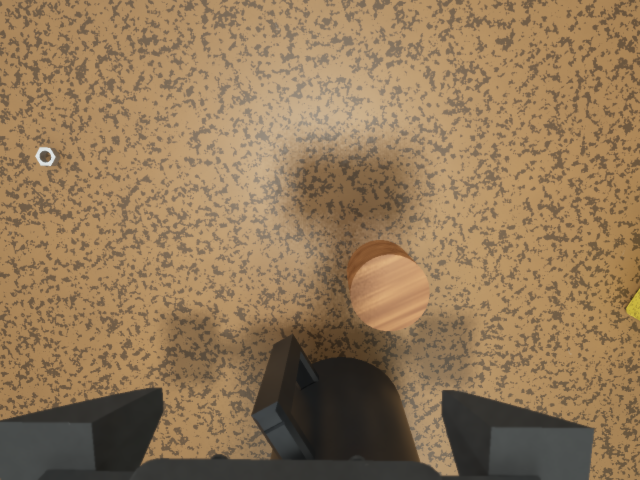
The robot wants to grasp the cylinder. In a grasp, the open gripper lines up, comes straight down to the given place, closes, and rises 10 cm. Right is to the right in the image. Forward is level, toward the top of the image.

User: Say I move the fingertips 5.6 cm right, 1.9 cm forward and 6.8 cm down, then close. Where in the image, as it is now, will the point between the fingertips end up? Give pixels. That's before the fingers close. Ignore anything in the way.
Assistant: [419, 297]

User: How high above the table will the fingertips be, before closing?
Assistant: 2.8 cm

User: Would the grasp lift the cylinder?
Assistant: Yes

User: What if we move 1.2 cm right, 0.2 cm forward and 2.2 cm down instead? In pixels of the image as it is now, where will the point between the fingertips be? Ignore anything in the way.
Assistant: [334, 368]

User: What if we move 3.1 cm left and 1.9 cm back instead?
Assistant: [218, 447]

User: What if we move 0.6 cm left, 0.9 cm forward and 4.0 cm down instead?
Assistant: [292, 335]
